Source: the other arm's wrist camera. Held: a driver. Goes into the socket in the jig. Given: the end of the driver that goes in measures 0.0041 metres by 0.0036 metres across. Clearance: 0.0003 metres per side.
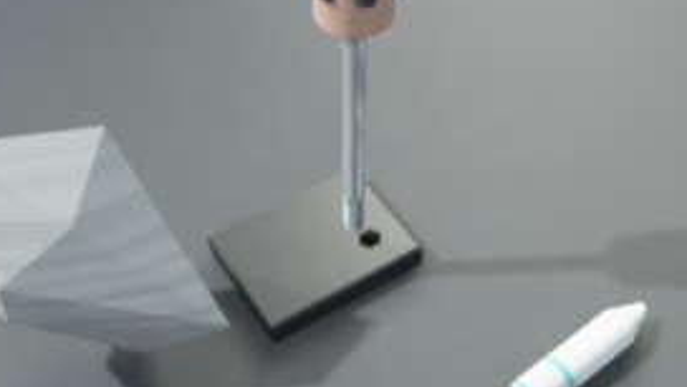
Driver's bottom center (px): (354, 225)
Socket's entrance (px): (370, 238)
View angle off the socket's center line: 39°
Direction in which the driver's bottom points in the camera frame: [-0.09, 0.68, 0.73]
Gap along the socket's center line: 9 mm
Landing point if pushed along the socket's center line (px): (358, 252)
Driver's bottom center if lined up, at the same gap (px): (366, 211)
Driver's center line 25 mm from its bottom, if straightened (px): (342, 144)
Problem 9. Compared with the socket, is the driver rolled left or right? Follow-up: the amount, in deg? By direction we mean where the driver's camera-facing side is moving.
Can't tell exactly from this view: probably between 12° left and 28° right. I'd look again from closer, or from another side.
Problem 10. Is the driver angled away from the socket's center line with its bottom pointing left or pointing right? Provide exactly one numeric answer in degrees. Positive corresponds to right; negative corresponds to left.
-6
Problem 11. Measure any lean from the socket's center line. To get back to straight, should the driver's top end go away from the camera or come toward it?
Toward
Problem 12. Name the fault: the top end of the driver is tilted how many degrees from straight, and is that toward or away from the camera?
2 degrees away from the camera
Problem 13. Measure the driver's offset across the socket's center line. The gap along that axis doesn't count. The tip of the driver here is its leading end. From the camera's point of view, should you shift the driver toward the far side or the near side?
The far side
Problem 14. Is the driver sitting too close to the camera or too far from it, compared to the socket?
Too close
